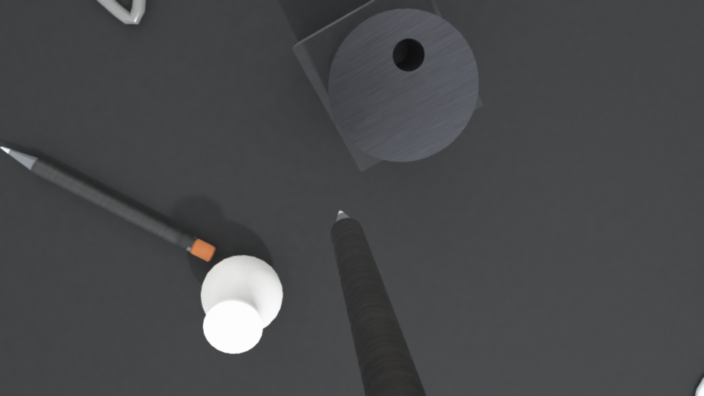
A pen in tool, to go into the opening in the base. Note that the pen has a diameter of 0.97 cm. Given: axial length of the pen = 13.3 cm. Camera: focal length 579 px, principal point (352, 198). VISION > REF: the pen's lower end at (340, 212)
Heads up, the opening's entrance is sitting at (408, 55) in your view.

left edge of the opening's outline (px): (392, 55)
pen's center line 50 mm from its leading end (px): (359, 274)
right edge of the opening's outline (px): (424, 55)
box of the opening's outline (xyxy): [392, 38, 424, 71]
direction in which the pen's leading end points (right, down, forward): [-0.11, -0.29, 0.95]

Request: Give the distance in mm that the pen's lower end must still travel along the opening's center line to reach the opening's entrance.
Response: Hard to tell from nearly end-on: roughly 12 to 34 mm. A side view would help.
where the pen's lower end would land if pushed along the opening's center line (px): (337, 188)

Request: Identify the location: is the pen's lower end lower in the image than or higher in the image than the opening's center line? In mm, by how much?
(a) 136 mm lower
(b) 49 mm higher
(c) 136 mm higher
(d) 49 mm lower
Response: d

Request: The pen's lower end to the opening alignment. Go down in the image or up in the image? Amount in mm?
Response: up, 49 mm

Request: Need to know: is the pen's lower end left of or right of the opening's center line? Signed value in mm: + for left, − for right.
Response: +25

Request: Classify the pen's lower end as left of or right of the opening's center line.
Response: left

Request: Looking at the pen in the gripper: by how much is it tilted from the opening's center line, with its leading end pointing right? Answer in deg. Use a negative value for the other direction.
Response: -3
